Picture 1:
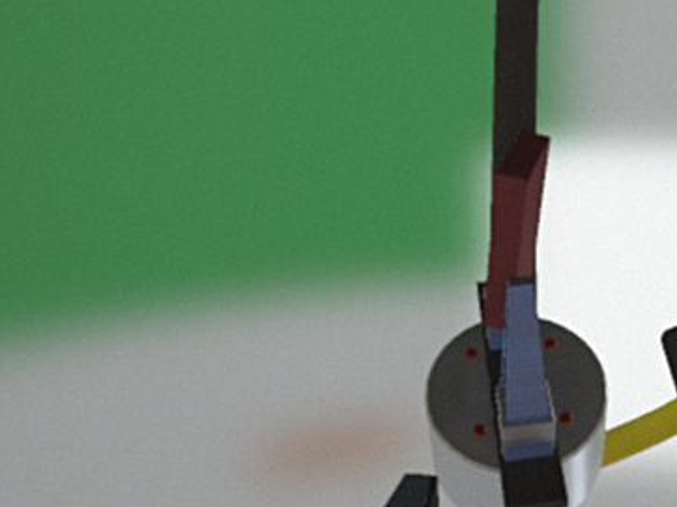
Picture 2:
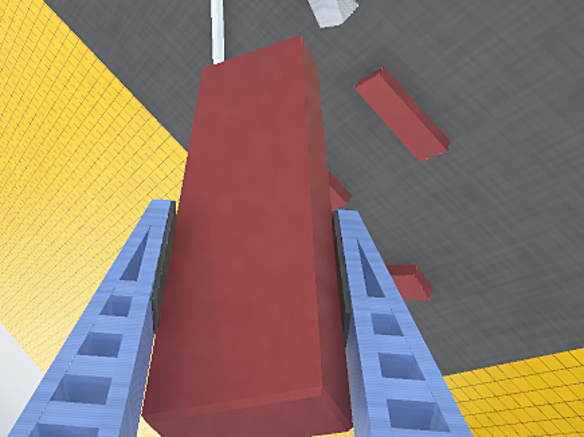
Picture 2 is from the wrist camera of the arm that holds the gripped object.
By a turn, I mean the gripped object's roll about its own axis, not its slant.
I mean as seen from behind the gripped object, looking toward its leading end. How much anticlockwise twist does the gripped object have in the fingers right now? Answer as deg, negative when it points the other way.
26

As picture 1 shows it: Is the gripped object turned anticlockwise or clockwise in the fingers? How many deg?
26° clockwise
